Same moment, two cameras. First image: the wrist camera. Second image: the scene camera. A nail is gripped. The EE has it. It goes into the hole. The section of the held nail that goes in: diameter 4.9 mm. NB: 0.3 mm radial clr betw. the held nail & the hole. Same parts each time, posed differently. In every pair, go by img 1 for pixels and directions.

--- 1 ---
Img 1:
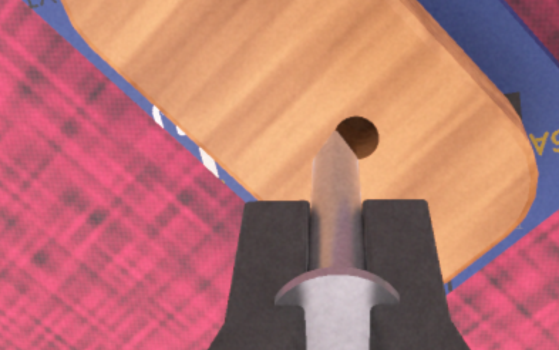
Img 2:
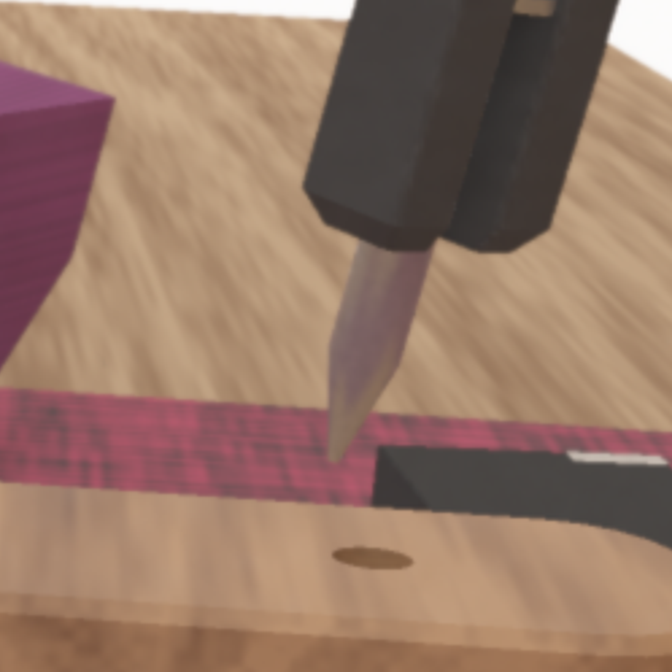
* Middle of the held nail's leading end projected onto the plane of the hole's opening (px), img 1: (339, 116)
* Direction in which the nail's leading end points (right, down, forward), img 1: [-0.02, -0.57, 0.82]
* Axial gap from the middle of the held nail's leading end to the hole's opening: 6.4 mm

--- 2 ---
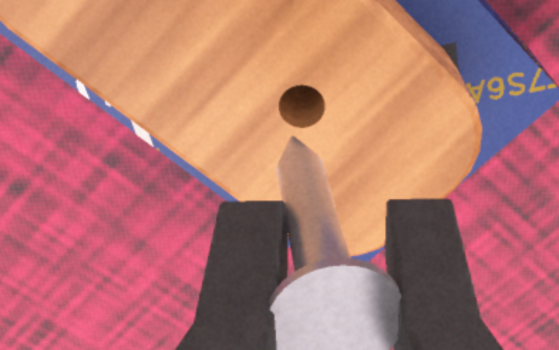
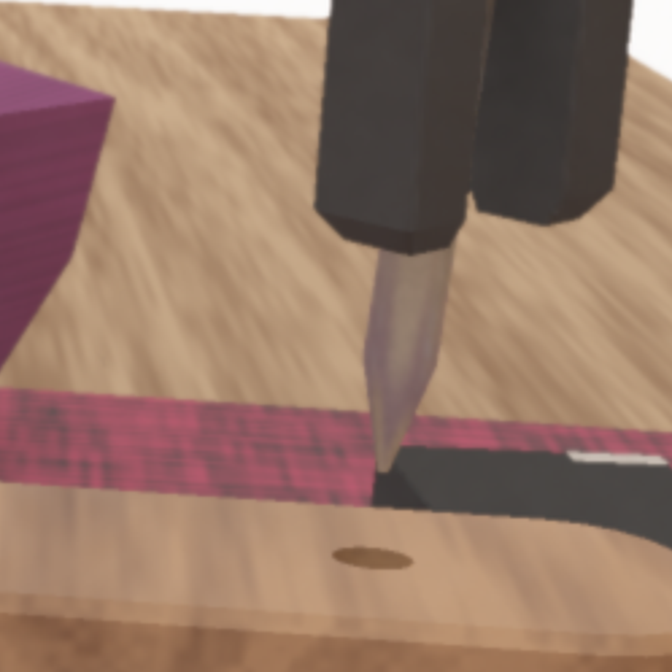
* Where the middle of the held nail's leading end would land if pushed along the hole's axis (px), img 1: (291, 114)
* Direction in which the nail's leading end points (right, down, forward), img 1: [-0.16, -0.54, 0.83]
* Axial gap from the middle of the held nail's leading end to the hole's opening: 6.4 mm

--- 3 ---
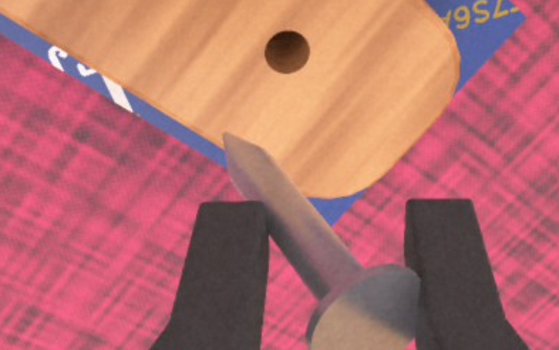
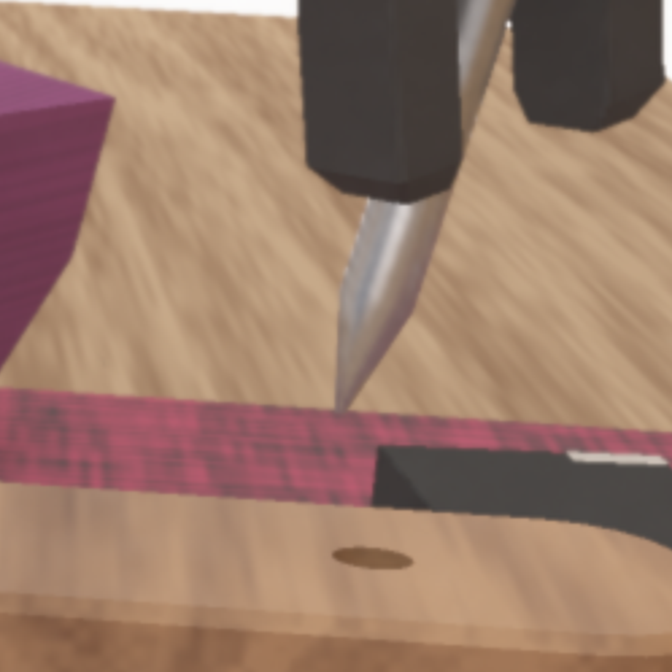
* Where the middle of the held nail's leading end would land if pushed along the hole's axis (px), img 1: (216, 87)
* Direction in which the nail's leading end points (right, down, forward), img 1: [-0.47, -0.56, 0.69]
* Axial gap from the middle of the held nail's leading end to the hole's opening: 11.7 mm

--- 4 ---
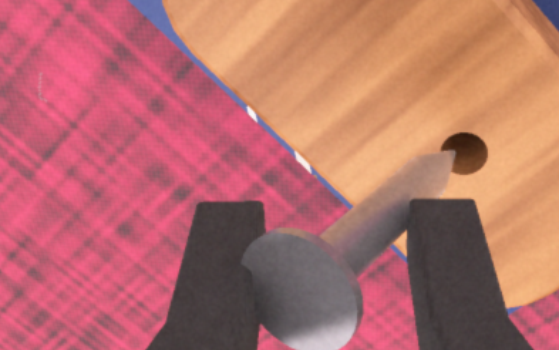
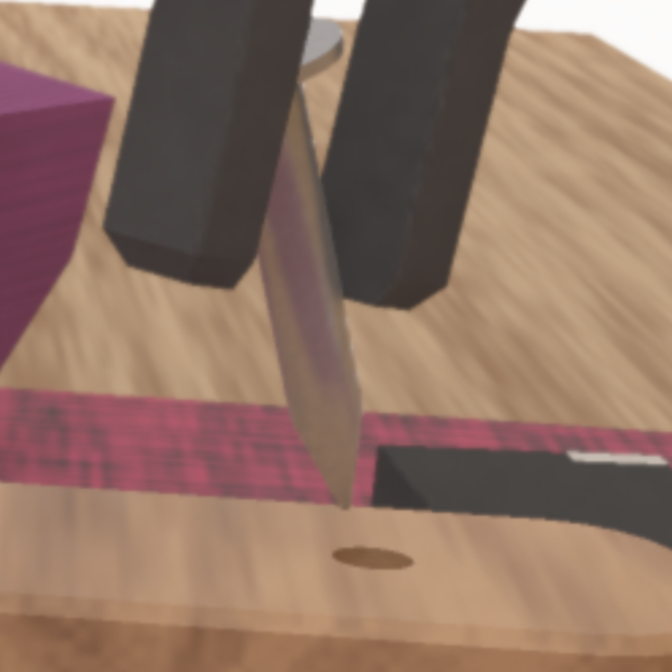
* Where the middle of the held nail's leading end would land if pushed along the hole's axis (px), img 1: (453, 139)
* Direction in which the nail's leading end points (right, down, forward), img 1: [0.48, -0.42, 0.77]
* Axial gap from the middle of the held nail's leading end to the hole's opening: 3.3 mm

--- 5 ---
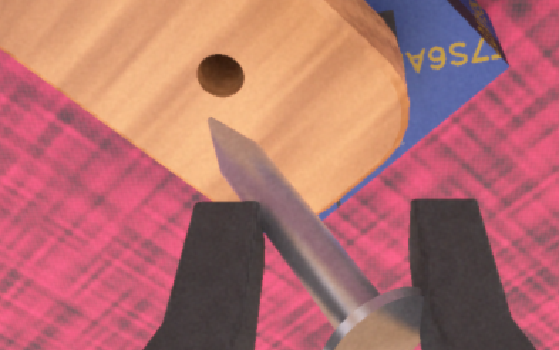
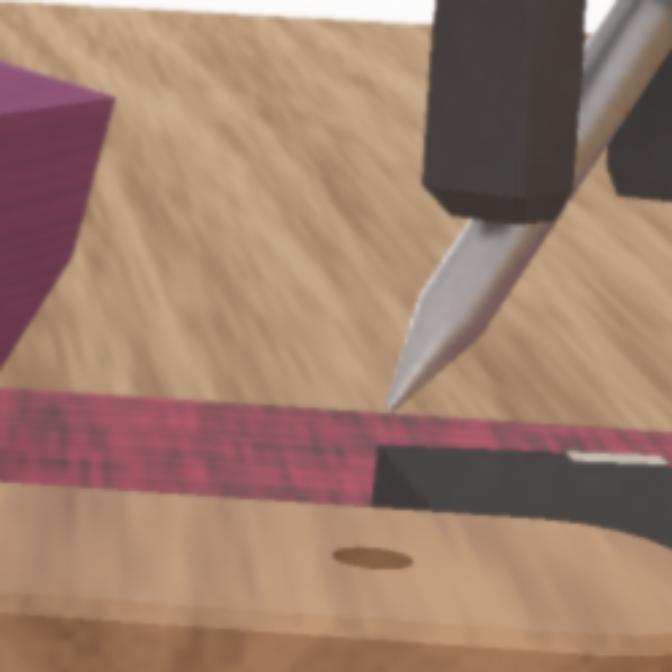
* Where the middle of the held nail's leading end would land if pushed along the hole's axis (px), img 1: (220, 75)
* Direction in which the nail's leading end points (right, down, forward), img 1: [-0.53, -0.64, 0.55]
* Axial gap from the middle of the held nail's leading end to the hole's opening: 10.2 mm

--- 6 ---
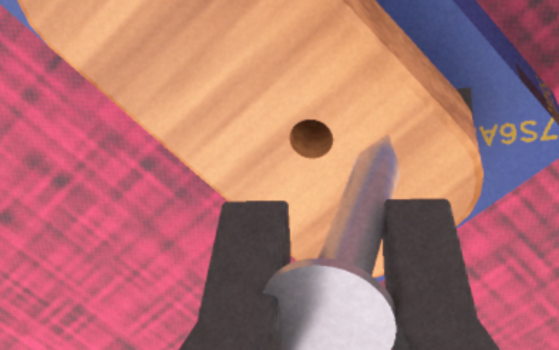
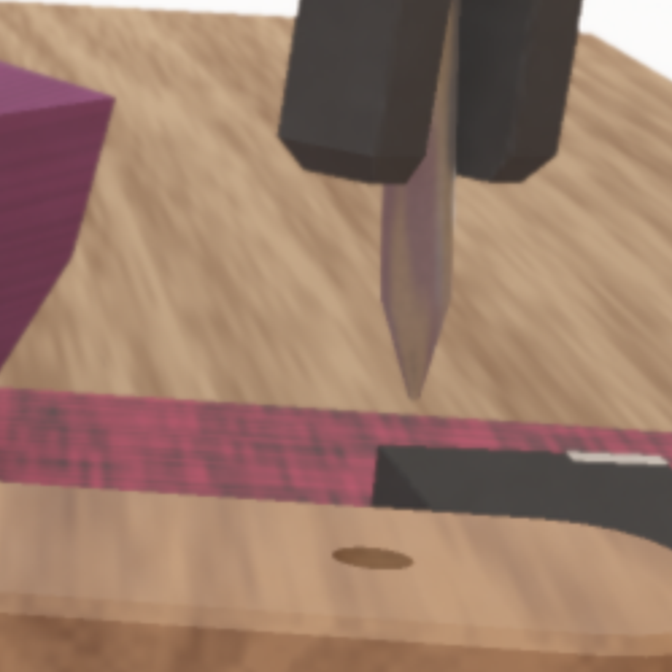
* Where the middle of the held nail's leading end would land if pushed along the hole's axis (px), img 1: (387, 104)
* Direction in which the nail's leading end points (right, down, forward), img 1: [0.19, -0.54, 0.82]
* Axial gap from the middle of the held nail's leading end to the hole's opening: 8.8 mm
